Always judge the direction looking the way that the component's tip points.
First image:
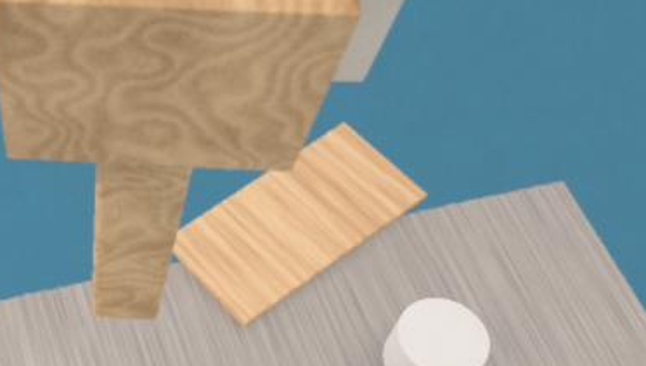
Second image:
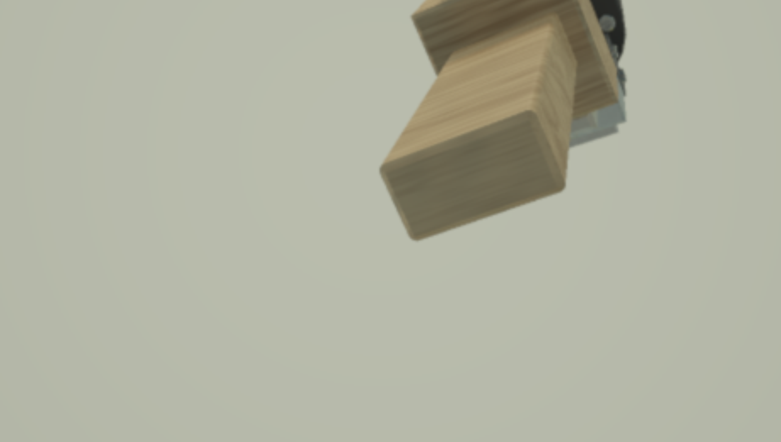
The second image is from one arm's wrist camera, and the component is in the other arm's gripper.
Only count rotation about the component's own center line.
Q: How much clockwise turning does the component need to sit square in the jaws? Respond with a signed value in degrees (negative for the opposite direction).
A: -2

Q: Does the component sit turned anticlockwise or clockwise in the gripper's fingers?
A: Clockwise
